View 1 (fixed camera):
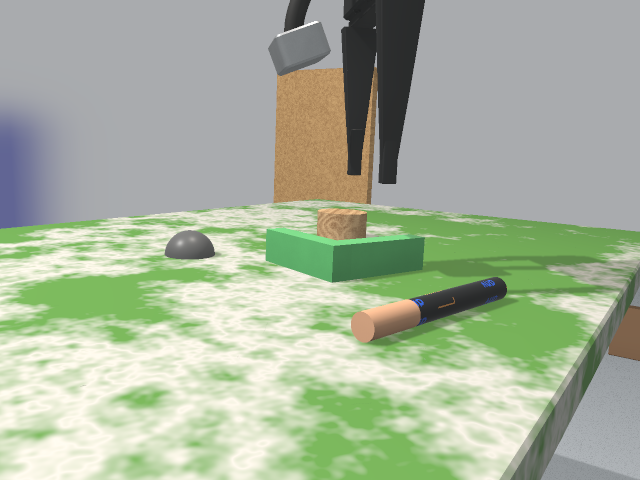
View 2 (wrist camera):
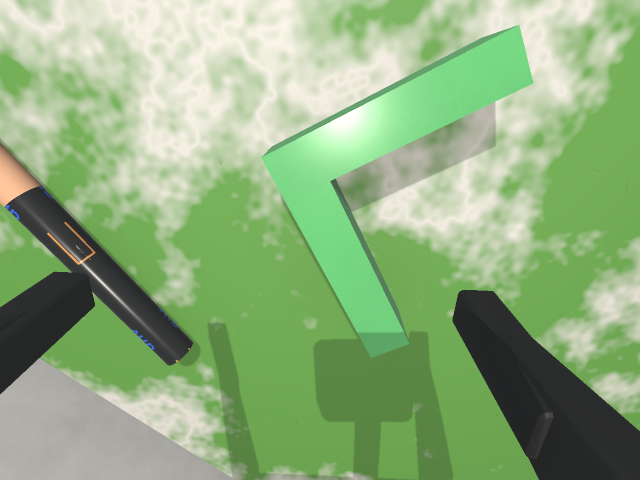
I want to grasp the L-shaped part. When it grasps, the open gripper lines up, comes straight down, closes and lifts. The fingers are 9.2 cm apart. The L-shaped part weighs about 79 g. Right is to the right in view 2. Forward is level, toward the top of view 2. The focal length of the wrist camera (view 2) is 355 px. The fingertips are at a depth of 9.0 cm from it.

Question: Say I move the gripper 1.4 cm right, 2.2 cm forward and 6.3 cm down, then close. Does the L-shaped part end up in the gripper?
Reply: Yes

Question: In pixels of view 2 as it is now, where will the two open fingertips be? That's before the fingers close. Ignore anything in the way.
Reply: (212, 158) and (445, 169)
